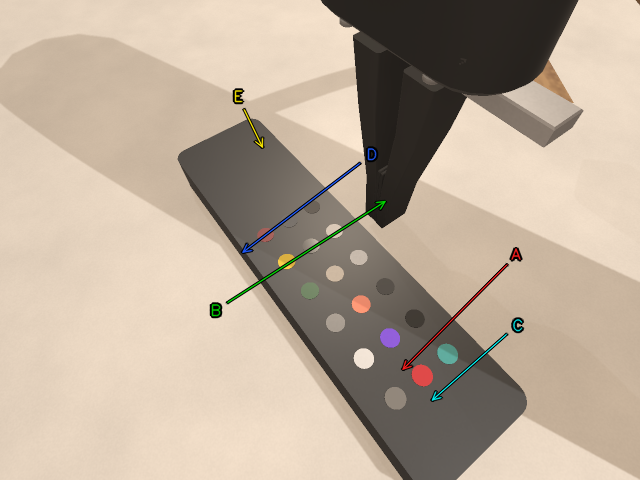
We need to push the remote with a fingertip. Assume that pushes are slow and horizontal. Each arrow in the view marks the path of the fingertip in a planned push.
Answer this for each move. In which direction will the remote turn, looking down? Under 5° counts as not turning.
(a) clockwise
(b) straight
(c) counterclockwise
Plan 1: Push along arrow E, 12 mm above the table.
b
